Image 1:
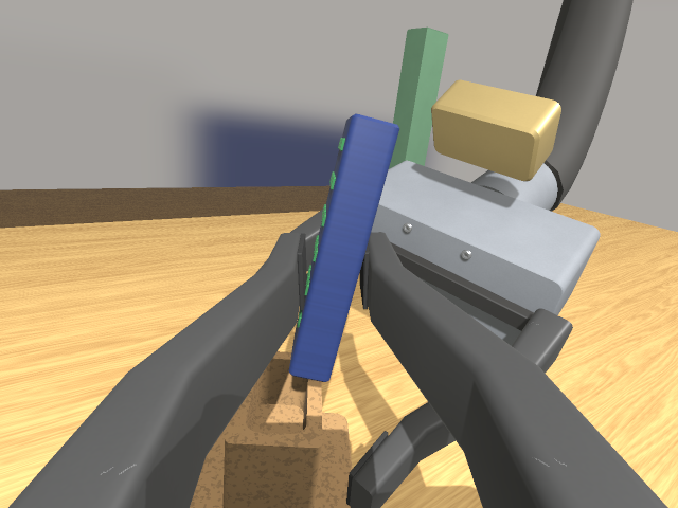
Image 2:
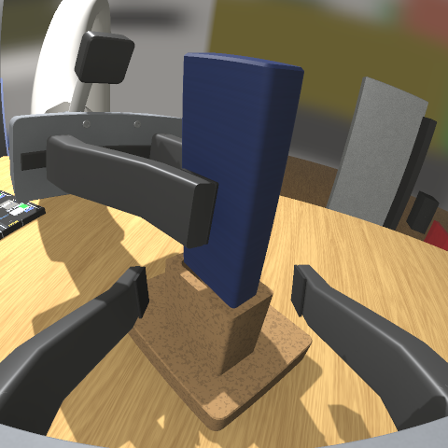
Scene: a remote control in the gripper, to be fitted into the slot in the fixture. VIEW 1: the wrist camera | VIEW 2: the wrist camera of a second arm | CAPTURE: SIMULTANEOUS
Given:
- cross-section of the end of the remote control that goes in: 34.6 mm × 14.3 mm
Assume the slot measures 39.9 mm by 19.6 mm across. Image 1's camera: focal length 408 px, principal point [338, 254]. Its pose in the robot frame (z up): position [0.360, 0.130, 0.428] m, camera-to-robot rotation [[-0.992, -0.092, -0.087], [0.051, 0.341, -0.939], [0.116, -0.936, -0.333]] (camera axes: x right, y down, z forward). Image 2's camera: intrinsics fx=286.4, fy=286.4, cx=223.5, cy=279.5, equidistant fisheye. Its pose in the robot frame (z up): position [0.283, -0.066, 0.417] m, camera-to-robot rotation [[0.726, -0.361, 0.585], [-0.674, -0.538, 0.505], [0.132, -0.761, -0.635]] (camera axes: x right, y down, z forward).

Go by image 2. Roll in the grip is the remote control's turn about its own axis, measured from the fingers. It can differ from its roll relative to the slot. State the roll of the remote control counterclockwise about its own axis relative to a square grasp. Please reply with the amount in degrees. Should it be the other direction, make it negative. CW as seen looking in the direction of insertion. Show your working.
Across its tip, its midline runs from [207, 283] to [229, 271]
Square in the fingers, that would run from [206, 283] to [229, 271]
So it's rolled about 1° counterclockwise
Answer: 1
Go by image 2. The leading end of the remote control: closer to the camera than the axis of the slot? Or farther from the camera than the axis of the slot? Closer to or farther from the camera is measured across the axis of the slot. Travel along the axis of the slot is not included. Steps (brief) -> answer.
Image 2: tip at [218, 277], slot at [217, 275]
Image 1: tip at [310, 354], slot at [280, 391]
Let g be the gap along the axis, d the offset away from image 2's camera, and s the offset to the right in image 2
s ≈ 0.4 mm
In image 2 it looks -0.7 mm out along the axis: 0.78 g + 0.63 d = -0.7
In image 1 it looks 13.7 mm out along the axis: 0.78 g - 0.41 d + 0.47 s = 13.7
Solving: g = 10.1 mm, d = -13.7 mm
Answer: Closer
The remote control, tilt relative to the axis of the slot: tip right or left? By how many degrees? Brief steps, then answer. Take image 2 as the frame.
Tip at [218, 277]
50 mm back along its center line: [228, 170]
If it were straight, that would be at [236, 164]
The difference has a component of 6.8 px left
At about 3.05 px/mm, that's 6.8 / 3.05 = 2.2 mm
Its top leans asin(2.2 / 50) = 3° that way, so its tip points right
Answer: Right, 3°
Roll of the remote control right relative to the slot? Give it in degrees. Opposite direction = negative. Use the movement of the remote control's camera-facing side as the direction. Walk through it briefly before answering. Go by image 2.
Across its tip, its midline runs from [207, 283] to [229, 271]
Matched to the slot, that would run from [207, 284] to [229, 270]
So it's rolled about 2° left
Answer: -2
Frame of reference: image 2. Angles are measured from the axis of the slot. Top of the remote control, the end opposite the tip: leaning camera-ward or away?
Camera-ward
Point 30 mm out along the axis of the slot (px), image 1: [286, 318]
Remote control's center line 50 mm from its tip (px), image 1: [343, 228]
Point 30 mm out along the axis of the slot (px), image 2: [226, 221]
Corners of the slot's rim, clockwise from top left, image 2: [177, 261], [206, 250], [260, 290], [231, 307]
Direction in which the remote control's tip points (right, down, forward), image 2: [-0.07, 0.67, 0.74]
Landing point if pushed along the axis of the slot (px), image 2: [215, 294]
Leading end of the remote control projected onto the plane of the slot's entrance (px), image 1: [308, 376]
